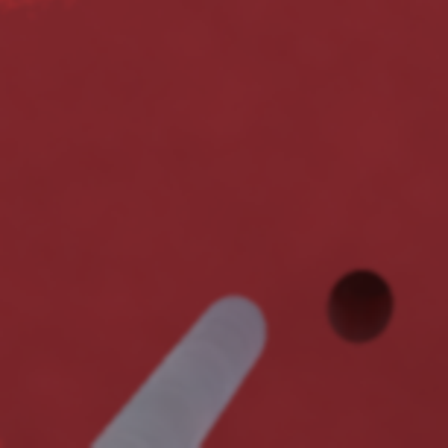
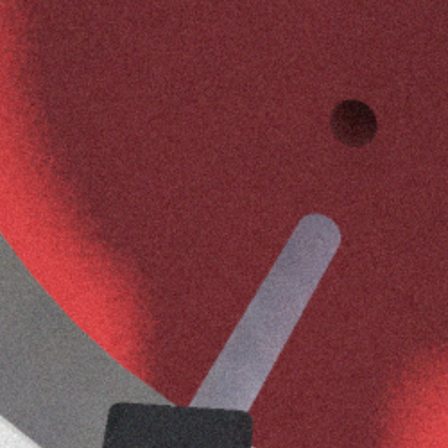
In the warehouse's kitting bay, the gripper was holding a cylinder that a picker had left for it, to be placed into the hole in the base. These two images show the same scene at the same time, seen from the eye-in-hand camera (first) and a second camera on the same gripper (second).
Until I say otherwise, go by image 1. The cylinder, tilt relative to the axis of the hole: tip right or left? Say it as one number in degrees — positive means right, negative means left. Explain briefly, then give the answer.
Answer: Tip at (232, 334)
20 mm back along its center line: (162, 426)
If it were straight, that would be at (184, 427)
The difference has a component of 22.7 px left
At about 17.51 px/mm, that's 22.7 / 17.51 = 1.3 mm
Its rear end leans asin(1.3 / 20) = 4° that way, so its tip points right
So: 4

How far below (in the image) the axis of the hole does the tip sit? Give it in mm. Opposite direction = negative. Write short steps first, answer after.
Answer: Tip at (232, 334), hole at (360, 306)
Gap along the axis ≈ 8.7 mm
Pushed straight in, it lands at (248, 302)
Its miss has a component of 5.6 px toward the top of the picture
Scale that way ≈ 14.92 px/mm
Offset = 5.6 / 14.92 = 0.4 mm
So: -0.4

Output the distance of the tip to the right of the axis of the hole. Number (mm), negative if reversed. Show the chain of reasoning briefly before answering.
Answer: Tip at (232, 334), hole at (360, 306)
Gap along the axis ≈ 8.7 mm
Pushed straight in, it lands at (248, 302)
Its miss has a component of 112.5 px left
Scale that way ≈ 13.43 px/mm
Offset = 112.5 / 13.43 = 8.4 mm
So: -8.4
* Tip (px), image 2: (318, 234)
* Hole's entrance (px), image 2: (353, 123)
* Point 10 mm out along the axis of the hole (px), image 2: (326, 163)
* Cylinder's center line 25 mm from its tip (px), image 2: (237, 376)
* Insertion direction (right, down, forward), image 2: [0.29, -0.62, 0.73]
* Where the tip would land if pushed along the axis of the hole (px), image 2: (341, 197)
